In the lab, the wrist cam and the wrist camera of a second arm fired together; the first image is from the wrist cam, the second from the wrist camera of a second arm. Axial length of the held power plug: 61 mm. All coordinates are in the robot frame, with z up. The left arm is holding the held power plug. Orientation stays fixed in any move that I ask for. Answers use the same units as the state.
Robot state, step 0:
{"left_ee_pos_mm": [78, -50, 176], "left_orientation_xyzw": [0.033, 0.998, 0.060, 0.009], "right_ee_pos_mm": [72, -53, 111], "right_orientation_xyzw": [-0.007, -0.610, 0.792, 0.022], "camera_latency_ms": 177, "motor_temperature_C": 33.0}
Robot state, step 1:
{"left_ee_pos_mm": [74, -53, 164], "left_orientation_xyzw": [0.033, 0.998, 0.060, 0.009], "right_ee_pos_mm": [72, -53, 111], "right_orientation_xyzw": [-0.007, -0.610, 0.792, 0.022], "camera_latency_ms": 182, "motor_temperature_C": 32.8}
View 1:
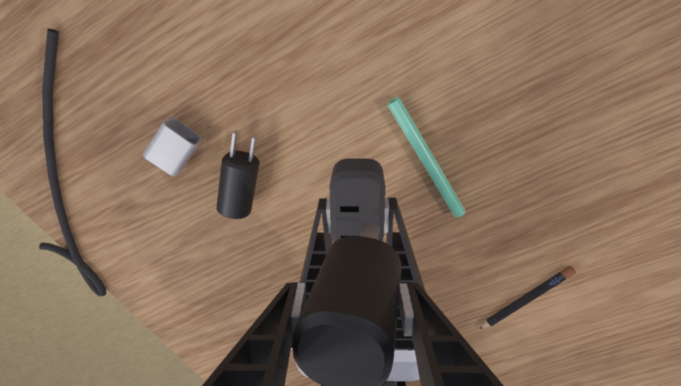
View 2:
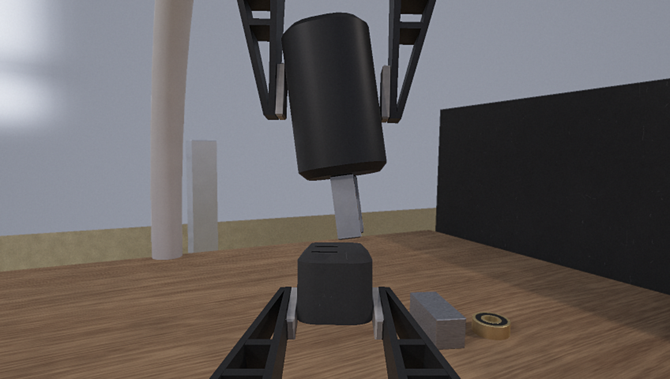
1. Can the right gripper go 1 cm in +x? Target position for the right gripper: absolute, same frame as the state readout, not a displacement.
[82, -53, 111]

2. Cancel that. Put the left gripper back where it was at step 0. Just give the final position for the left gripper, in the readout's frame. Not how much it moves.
[78, -50, 176]
